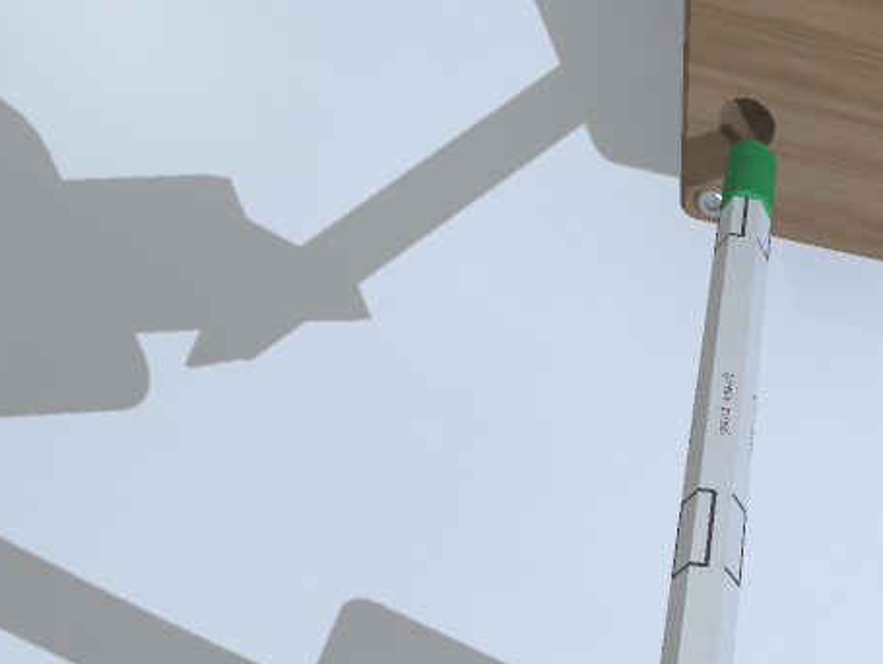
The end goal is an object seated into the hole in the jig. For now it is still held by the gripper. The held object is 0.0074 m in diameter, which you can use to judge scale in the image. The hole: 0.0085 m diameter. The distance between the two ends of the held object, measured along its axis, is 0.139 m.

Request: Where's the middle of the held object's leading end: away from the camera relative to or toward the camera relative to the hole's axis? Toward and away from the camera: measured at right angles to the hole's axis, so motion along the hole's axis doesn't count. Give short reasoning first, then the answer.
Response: Leading end at [751, 159], hole at [746, 124]
Gap along the axis ≈ 4.0 mm
Pushed straight in, it lands at [755, 141]
Its miss has a component of 13.4 px away from the camera
Scale that way ≈ 5.89 px/mm
Offset = 13.4 / 5.89 = 2.3 mm
Final answer: Away

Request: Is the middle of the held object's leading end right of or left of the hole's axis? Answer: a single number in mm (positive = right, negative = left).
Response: +1.8

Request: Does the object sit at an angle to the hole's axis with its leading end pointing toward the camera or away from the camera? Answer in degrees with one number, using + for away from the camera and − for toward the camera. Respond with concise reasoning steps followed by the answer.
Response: If it were straight, the object would be seen about 39° from end-on
It's seen about 33° from end-on
Its back end leans 39 - 33 = 6° toward the camera, so its leading end points away from the camera
Final answer: +6

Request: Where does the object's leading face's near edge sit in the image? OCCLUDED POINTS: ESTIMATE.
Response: [755, 143]

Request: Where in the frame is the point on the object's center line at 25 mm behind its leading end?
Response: [739, 270]

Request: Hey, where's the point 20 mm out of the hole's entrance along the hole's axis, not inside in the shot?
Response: [726, 219]

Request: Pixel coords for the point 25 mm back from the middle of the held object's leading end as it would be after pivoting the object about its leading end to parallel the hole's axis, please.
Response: [726, 281]

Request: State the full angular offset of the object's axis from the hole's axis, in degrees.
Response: 7
